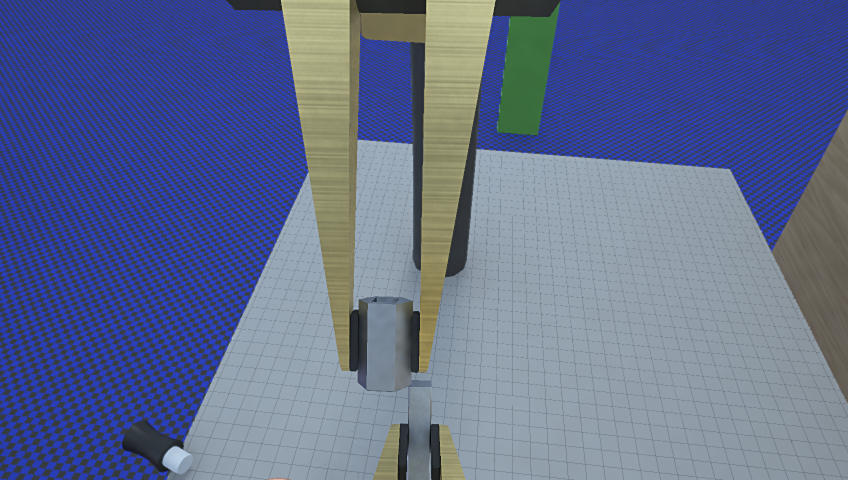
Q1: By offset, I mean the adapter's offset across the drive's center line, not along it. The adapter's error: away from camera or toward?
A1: Toward the camera.
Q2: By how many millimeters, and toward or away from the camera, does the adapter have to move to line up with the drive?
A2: 2 mm away from the camera.
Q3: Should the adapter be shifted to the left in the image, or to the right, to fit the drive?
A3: It should be shifted to the right.
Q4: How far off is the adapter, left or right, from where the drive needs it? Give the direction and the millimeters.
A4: 10 mm left
